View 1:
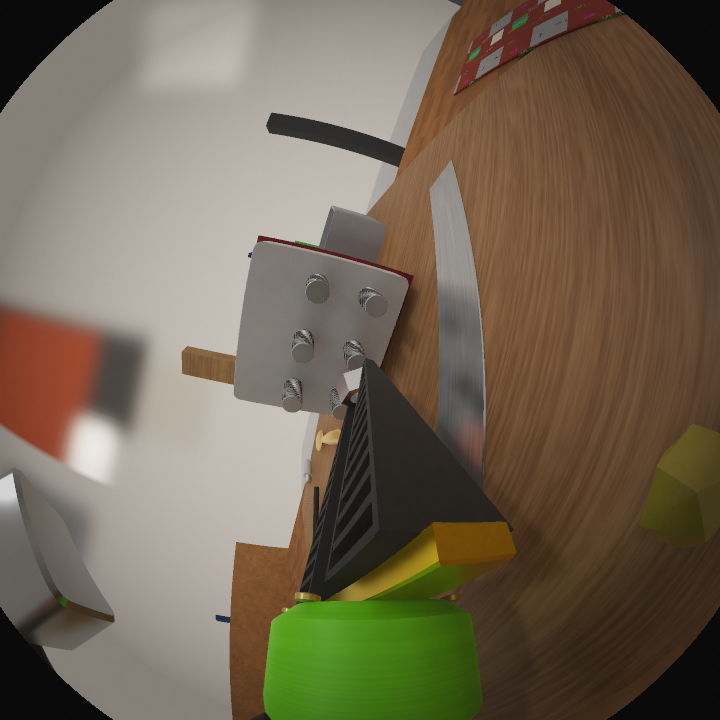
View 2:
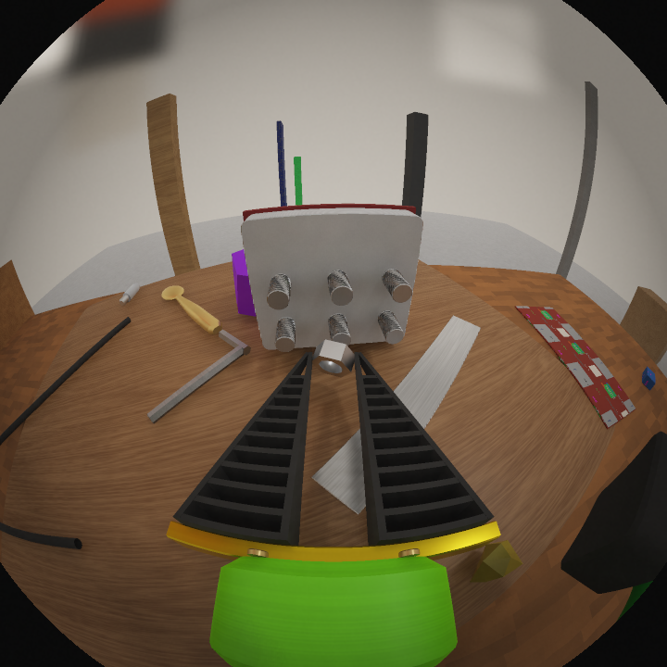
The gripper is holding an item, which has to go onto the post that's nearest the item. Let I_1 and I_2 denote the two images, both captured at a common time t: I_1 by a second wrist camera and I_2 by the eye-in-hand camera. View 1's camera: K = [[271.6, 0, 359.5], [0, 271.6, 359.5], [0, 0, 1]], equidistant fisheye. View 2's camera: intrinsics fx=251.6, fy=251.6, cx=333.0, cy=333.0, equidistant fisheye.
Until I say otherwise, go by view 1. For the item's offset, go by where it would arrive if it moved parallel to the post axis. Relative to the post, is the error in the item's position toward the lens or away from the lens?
Away from the lens

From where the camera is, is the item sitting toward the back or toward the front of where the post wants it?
back

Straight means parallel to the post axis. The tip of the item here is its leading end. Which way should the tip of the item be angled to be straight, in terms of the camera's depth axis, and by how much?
Away from the camera, 29°

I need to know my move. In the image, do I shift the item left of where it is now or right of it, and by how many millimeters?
Right of it, 3 mm

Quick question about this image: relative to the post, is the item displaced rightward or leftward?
It's displaced leftward.
